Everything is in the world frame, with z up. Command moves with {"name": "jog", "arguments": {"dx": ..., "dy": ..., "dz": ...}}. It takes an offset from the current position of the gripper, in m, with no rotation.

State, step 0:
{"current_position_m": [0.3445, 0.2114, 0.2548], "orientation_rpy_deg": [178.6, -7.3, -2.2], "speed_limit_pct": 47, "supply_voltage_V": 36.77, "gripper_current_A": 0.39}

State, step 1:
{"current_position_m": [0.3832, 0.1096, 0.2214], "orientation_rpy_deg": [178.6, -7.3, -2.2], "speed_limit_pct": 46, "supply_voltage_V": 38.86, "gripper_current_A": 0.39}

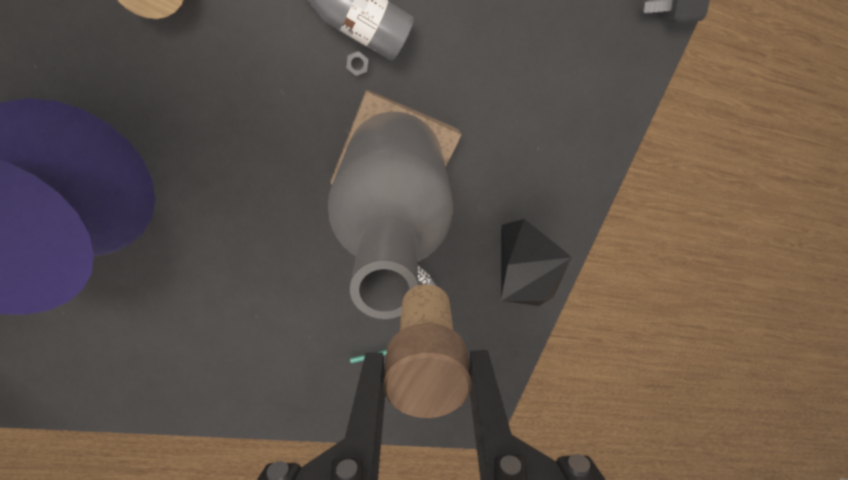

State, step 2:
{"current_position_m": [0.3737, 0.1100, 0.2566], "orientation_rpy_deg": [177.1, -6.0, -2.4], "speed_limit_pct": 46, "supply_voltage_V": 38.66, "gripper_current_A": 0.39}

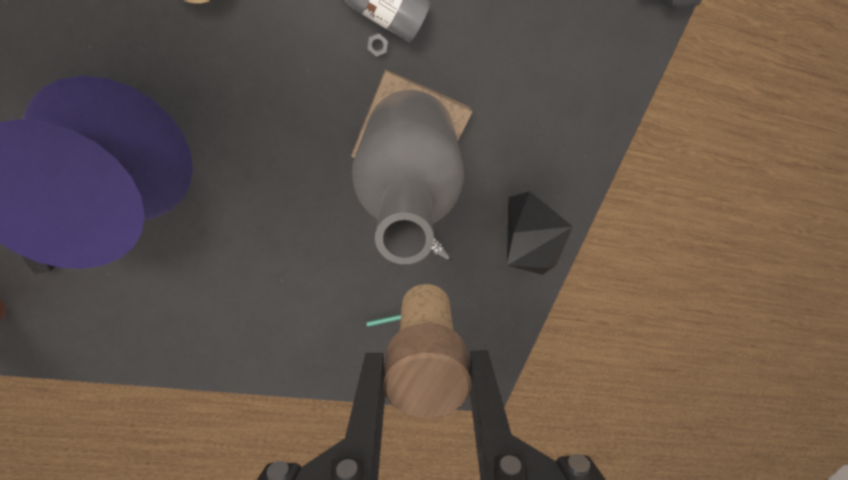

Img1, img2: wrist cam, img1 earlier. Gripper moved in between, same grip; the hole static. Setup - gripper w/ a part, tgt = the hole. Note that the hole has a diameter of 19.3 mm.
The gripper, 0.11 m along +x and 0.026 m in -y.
{"name": "jog", "arguments": {"dx": 0.1100, "dy": -0.0260, "dz": 0.0000}}
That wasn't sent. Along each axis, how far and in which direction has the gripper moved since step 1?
[-0.0095, 0.0004, 0.0352]
